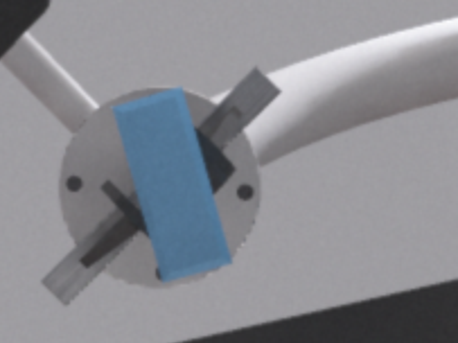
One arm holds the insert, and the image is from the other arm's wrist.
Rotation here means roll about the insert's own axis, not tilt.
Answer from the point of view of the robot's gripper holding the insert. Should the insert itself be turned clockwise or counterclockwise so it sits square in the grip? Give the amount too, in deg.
Clockwise, 29°
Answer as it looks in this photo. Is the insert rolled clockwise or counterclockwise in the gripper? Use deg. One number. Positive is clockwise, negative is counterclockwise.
29
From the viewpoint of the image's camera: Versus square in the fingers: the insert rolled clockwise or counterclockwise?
Clockwise
